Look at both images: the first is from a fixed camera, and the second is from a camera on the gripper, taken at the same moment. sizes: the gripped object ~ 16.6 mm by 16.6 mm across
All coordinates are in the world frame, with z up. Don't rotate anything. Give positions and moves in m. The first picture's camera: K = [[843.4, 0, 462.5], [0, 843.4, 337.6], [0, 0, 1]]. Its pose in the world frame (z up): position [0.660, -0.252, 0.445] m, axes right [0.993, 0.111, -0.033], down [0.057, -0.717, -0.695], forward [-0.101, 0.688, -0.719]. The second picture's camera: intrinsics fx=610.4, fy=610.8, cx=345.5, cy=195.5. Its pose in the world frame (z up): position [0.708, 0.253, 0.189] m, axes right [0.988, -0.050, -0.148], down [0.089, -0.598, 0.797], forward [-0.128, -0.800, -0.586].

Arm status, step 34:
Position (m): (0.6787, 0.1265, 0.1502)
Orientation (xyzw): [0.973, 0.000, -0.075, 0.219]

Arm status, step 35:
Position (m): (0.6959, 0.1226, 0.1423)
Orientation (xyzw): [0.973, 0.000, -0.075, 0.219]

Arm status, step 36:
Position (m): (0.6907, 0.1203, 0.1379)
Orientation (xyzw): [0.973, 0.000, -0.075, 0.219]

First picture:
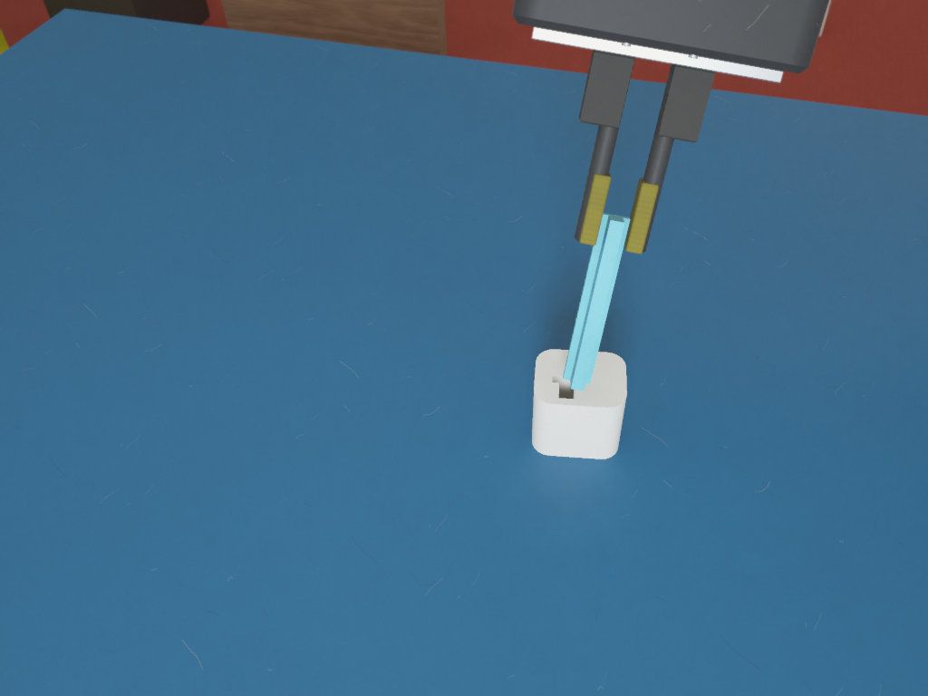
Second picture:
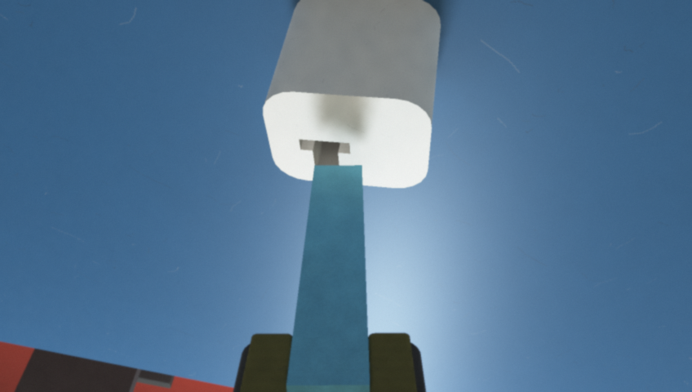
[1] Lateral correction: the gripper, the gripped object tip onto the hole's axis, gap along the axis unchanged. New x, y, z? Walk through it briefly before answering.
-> Now at (0.6907, 0.1203, 0.1379)
Move by (-0.0057, 0.0047, 0.0000)
x: 0.6907 - 0.0057 = 0.6850
y: 0.1203 + 0.0047 = 0.1250
z: 0.1379 + 0.0000 = 0.1379
Final answer: (0.6850, 0.1250, 0.1379)
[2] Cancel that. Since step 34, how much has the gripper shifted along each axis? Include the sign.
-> (0.0120, -0.0062, -0.0123)
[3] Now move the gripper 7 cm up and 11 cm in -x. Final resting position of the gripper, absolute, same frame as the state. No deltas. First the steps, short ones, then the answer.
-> Now at (0.6907, 0.1203, 0.1379)
Move by (-0.1100, 0.0000, 0.0700)
x: 0.6907 - 0.1100 = 0.5807
y: 0.1203 + 0.0000 = 0.1203
z: 0.1379 + 0.0700 = 0.2079
Final answer: (0.5807, 0.1203, 0.2079)
